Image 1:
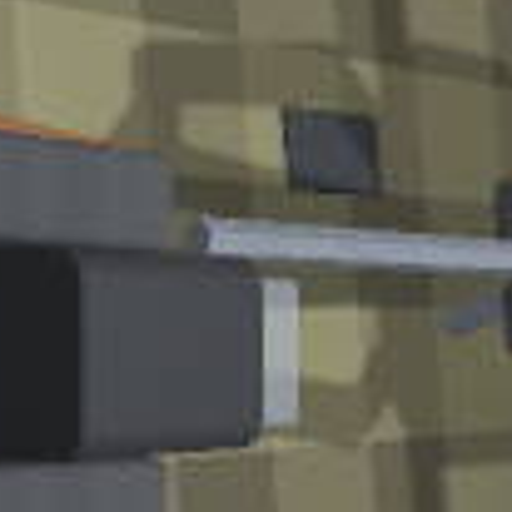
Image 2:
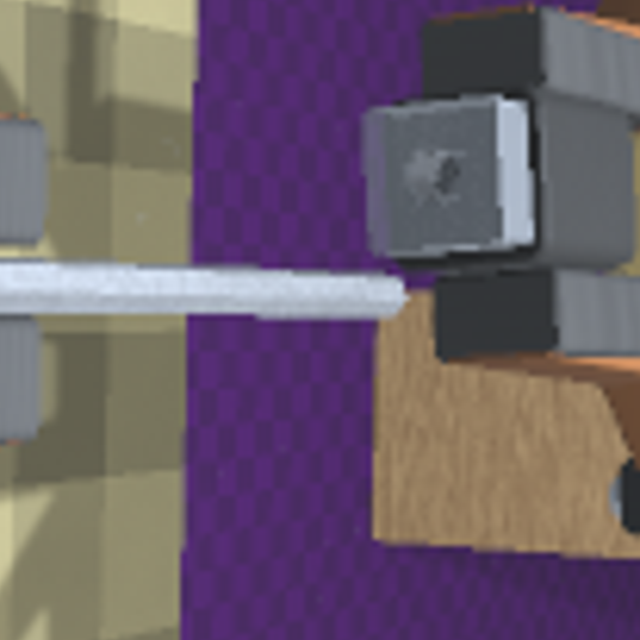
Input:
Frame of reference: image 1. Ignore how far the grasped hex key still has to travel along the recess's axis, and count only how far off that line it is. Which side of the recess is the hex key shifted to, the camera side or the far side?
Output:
The far side, 4.8 mm.
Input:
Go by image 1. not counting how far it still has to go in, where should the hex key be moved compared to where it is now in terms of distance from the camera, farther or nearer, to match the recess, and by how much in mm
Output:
nearer, 4.8 mm
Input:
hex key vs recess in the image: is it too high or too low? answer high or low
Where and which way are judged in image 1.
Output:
high
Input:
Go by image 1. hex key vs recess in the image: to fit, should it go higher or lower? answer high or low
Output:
low
